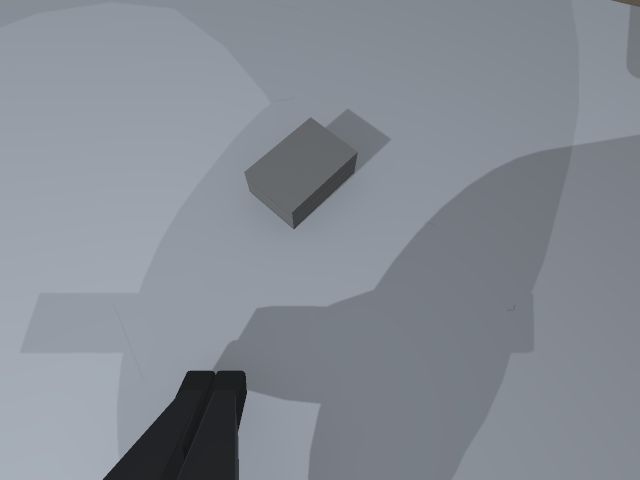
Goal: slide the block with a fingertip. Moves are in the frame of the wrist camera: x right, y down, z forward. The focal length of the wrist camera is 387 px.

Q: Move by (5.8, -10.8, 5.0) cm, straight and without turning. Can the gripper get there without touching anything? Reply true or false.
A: false
